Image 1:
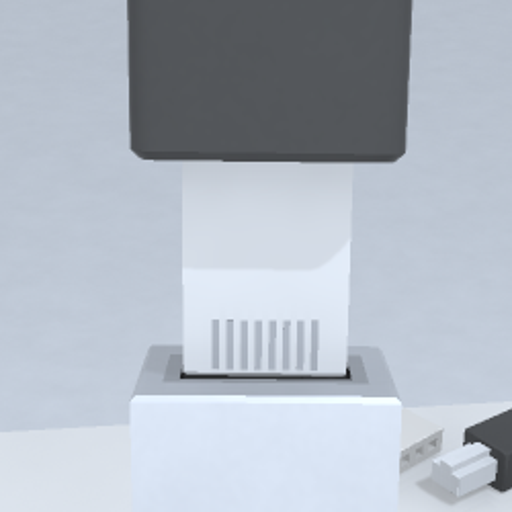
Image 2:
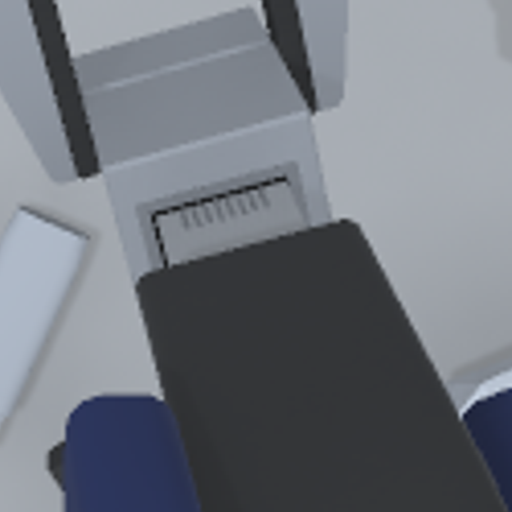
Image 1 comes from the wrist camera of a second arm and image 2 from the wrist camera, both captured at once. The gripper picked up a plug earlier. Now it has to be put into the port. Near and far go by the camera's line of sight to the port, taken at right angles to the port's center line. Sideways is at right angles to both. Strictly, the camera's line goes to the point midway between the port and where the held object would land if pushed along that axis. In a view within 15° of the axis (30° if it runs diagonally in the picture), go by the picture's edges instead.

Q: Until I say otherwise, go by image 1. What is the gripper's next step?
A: It's lined up and straight, so slide it straight in.
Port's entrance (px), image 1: (265, 368)
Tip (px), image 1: (264, 366)
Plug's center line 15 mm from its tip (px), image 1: (267, 153)
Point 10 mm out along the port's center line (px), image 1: (267, 229)
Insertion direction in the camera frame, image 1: [-0.01, 0.94, 0.35]
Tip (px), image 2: (227, 230)
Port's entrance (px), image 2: (226, 229)
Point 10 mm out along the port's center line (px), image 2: (247, 284)
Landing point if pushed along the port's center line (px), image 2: (227, 229)
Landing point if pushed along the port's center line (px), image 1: (264, 368)
